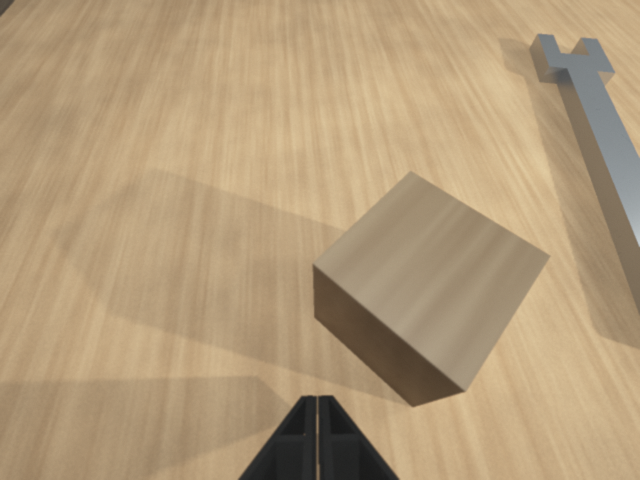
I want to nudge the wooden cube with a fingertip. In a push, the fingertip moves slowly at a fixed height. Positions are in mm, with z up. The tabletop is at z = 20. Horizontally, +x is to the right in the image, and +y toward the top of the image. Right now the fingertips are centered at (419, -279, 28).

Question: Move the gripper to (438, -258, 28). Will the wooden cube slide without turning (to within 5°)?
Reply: Yes

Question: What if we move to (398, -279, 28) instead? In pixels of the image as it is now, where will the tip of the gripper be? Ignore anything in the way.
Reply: (248, 410)

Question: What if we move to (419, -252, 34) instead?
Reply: (317, 314)
